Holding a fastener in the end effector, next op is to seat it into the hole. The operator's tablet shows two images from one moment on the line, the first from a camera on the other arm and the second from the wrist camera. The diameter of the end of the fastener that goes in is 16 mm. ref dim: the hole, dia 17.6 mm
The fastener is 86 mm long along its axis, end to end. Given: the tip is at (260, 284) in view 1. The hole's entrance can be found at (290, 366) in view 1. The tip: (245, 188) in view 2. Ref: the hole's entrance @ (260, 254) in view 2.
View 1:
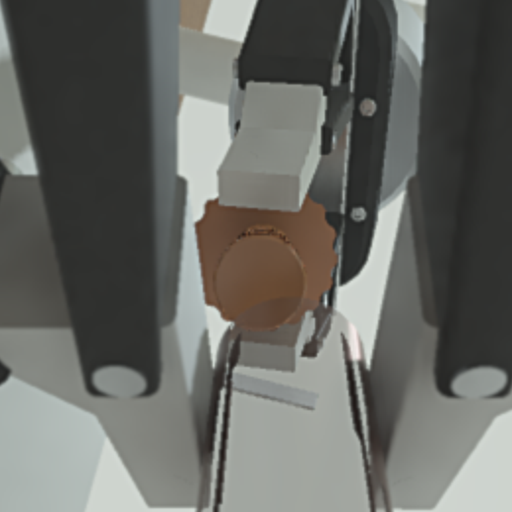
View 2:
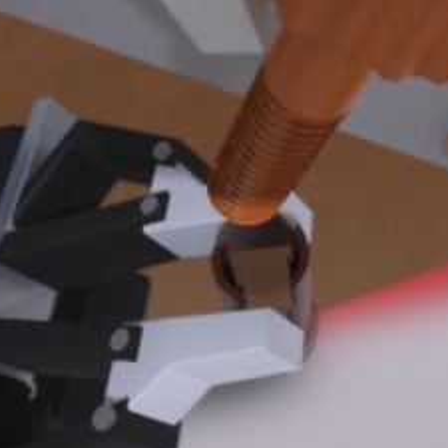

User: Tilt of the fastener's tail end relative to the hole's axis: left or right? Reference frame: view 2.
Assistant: Right
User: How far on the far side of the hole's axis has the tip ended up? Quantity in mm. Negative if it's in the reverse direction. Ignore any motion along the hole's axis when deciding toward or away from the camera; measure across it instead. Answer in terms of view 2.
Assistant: 5.1
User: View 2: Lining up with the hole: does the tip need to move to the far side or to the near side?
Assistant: Near side
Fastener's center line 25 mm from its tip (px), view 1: (261, 271)
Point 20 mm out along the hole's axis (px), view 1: (288, 301)
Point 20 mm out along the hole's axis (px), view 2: (253, 216)
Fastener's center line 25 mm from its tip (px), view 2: (282, 127)
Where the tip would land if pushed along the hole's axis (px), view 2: (254, 233)
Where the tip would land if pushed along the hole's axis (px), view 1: (256, 354)
